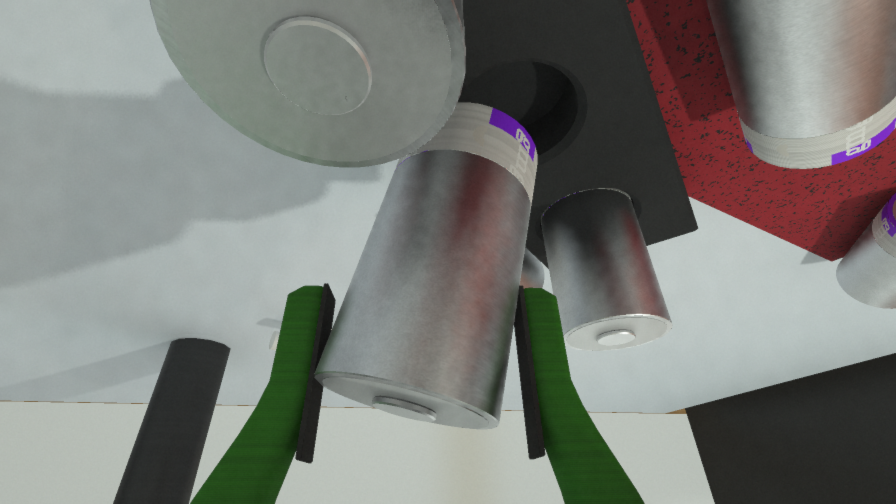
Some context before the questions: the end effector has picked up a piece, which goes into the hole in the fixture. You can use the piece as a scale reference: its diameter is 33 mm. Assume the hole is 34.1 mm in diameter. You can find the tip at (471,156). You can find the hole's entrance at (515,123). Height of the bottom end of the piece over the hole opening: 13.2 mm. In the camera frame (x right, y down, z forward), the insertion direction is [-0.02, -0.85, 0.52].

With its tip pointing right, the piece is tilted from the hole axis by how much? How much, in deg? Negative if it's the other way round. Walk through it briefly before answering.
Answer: Tip at (471,156)
50 mm back along its center line: (421,345)
If it were straight, that would be at (484,351)
The difference has a component of 61.8 px left
At about 5.25 px/mm, that's 61.8 / 5.25 = 11.8 mm
Its back end leans asin(11.8 / 50) = 14° that way, so its tip points right
So: 14

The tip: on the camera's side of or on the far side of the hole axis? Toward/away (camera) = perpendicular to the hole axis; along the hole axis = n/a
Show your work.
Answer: Tip at (471,156), hole at (515,123)
Gap along the axis ≈ 13.2 mm
Pushed straight in, it lands at (469,121)
Its miss has a component of 9.4 px towards the camera
Scale that way ≈ 2.92 px/mm
Offset = 9.4 / 2.92 = 3.2 mm
So: camera's side
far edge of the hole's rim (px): (517,166)
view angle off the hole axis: 42°
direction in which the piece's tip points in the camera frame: [0.22, -0.84, 0.50]
